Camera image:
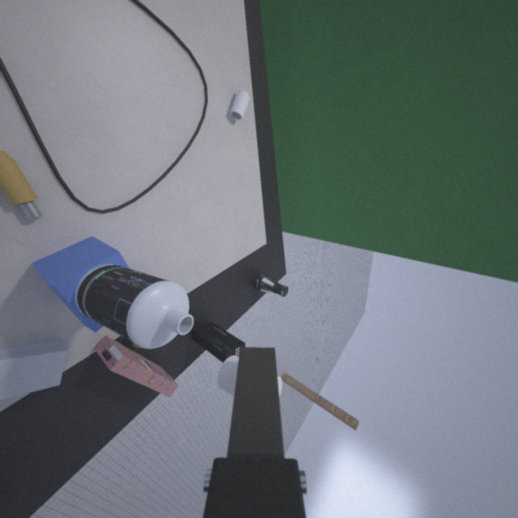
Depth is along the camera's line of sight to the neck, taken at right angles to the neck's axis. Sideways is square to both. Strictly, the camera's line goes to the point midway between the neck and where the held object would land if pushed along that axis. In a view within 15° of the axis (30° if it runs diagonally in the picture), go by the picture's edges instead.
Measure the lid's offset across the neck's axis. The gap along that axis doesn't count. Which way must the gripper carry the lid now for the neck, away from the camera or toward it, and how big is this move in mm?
Toward the camera, 12.2 mm.

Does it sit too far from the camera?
Yes.

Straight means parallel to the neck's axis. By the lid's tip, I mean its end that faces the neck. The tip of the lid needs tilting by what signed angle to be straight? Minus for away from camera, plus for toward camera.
+5°

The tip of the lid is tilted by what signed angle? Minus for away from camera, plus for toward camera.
-5°

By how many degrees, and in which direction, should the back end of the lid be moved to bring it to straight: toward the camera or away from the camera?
5°, away from the camera

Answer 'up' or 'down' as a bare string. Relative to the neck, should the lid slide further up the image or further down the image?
up

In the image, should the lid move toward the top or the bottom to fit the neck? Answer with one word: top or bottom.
top

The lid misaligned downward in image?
Yes
